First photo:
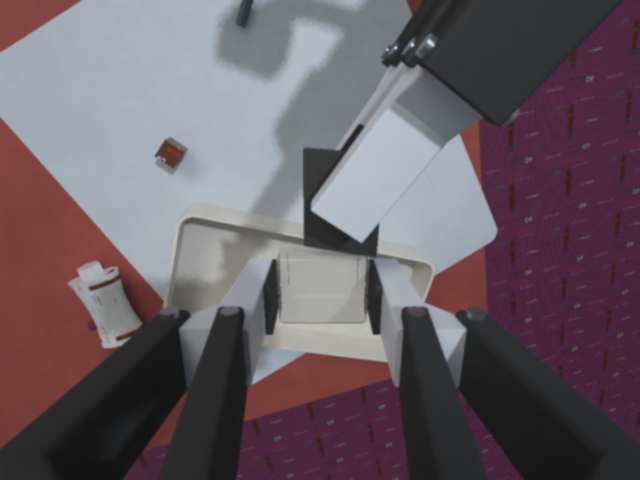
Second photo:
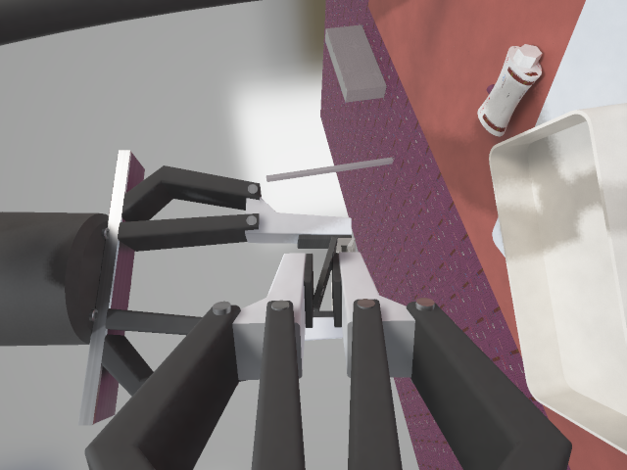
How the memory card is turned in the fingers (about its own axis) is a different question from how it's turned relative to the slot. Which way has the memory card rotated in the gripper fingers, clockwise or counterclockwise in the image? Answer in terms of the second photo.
Clockwise

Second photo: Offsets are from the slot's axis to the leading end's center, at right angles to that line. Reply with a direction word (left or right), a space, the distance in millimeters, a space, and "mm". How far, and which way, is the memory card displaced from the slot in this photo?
left 9 mm

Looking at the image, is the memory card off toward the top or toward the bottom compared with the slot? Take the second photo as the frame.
It's off toward the bottom of the image.

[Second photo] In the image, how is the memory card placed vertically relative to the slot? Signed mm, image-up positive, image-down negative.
-6 mm

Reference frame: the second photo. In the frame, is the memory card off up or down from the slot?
down

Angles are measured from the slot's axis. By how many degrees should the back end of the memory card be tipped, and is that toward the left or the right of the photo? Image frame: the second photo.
2.0°, toward the right.

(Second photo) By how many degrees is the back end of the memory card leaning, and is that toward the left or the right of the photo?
2.0°, toward the left.

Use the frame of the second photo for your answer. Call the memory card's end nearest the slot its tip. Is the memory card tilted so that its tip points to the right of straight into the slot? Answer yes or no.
yes

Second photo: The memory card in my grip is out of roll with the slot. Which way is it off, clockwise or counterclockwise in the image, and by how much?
Clockwise, by 17.8°.
